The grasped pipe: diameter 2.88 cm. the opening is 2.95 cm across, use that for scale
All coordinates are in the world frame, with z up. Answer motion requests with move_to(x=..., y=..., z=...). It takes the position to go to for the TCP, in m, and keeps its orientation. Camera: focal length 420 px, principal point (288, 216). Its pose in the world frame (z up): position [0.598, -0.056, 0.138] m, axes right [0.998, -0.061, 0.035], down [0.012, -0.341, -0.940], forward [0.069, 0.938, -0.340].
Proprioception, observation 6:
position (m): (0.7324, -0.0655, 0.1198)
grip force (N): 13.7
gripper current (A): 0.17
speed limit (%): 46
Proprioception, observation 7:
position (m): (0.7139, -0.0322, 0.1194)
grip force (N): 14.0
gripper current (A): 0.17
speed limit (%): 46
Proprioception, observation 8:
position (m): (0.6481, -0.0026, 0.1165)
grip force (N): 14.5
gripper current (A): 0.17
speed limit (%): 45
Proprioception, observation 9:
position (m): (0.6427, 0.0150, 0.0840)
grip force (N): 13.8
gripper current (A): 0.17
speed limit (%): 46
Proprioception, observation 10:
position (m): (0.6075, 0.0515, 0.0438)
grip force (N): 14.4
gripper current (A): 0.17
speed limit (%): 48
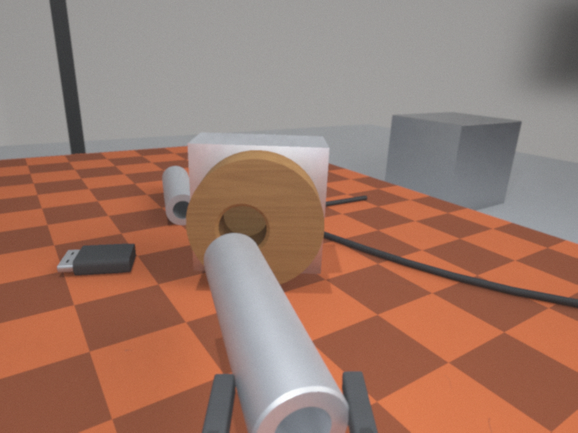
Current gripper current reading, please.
0.17 A

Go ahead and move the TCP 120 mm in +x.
move_to(x=0.7275, y=0.0515, z=0.0438)
